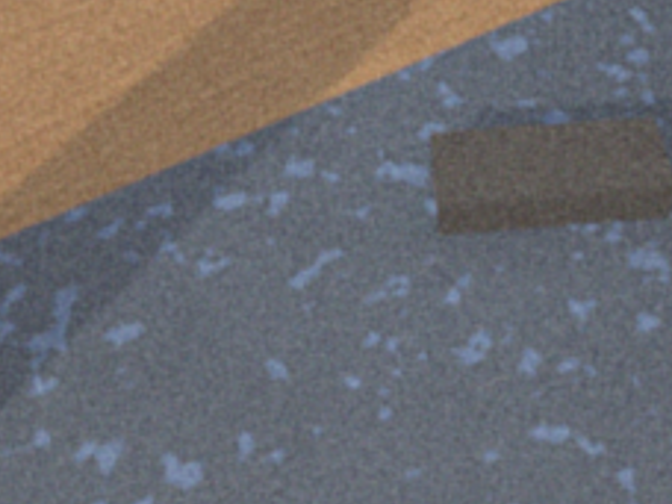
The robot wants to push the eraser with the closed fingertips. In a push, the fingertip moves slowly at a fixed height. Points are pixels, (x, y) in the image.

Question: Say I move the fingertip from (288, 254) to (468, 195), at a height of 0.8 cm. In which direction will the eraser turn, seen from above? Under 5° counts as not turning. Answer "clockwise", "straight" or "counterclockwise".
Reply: straight
